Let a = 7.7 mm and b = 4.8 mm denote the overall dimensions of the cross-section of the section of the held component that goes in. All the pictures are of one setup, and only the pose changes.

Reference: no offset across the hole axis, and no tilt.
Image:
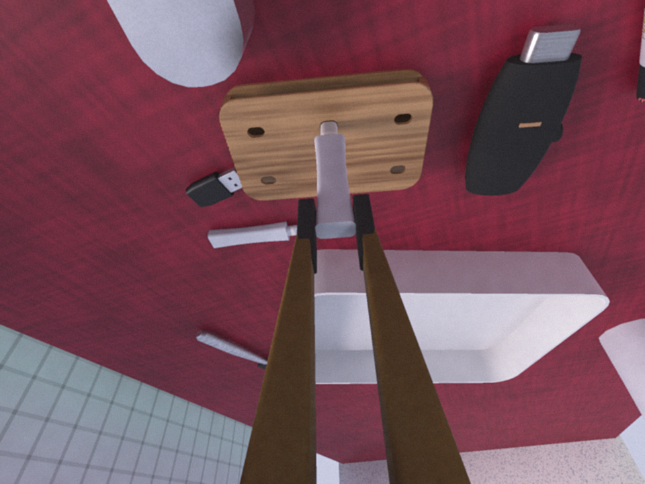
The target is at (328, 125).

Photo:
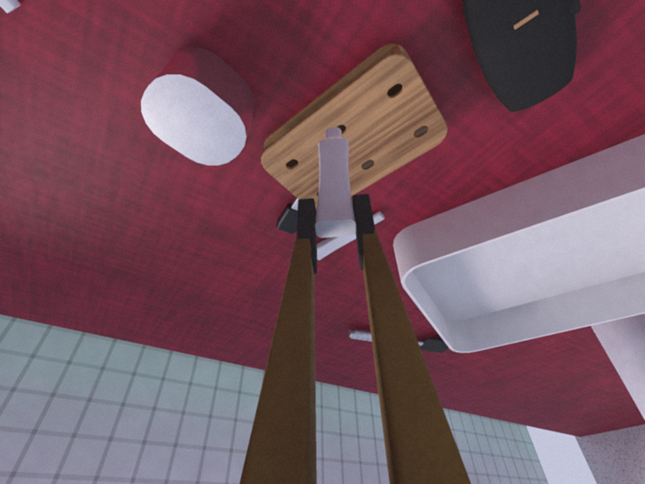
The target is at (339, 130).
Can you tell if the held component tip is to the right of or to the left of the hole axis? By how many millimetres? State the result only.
left, 3.1 mm
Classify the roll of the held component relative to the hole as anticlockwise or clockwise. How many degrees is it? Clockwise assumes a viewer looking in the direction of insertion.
clockwise, 32 deg
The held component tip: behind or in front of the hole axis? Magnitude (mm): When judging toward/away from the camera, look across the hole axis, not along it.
in front, 12.0 mm
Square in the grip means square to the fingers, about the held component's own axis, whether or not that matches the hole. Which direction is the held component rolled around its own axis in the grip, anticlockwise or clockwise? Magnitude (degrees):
anticlockwise, 2 deg
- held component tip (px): (333, 131)
